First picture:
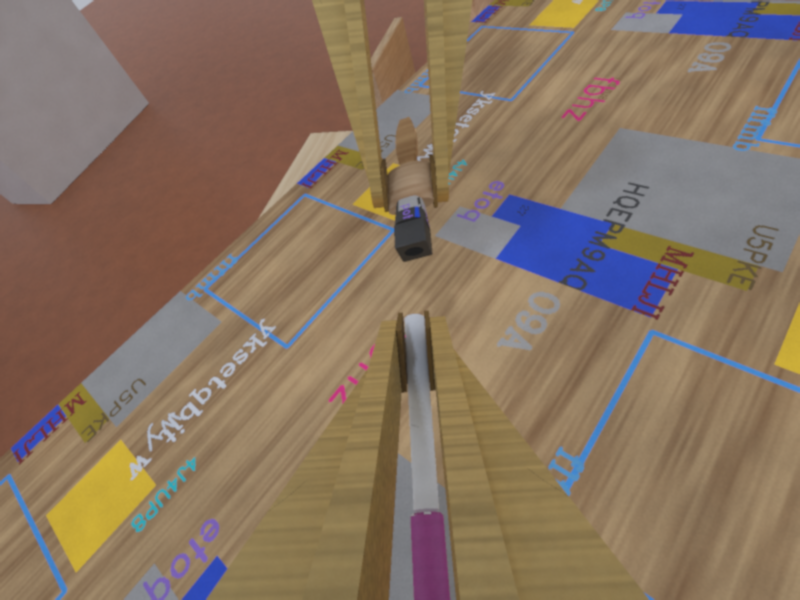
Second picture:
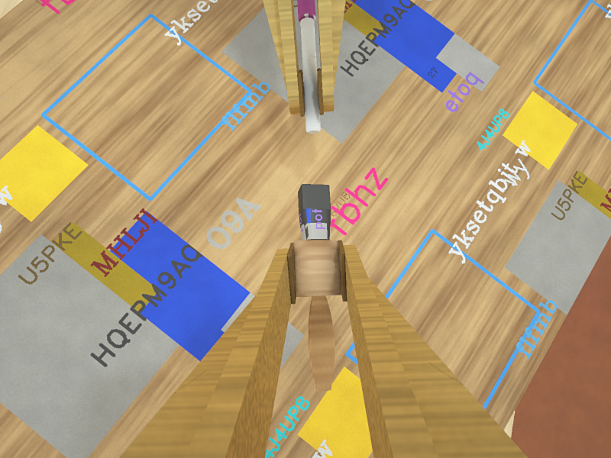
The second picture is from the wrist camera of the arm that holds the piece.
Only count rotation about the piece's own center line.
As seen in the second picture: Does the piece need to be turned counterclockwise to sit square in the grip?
Yes

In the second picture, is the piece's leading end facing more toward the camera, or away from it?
Away

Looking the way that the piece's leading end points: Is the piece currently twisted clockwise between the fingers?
Yes
